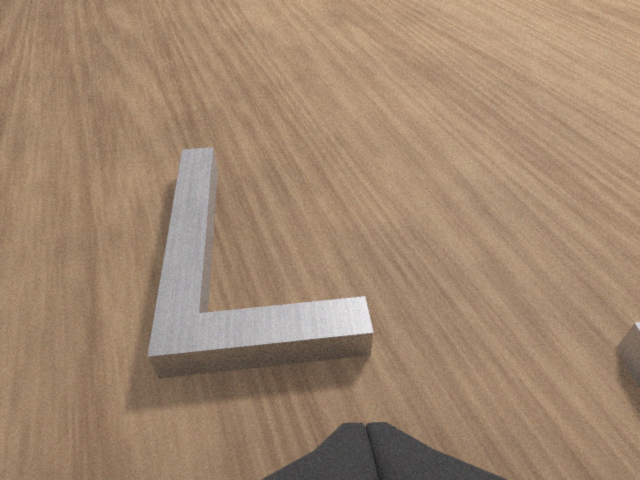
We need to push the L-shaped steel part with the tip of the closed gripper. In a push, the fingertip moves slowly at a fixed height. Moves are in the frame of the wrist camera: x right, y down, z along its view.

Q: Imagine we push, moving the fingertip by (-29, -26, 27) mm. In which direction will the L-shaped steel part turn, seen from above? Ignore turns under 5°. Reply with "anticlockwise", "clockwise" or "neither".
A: neither
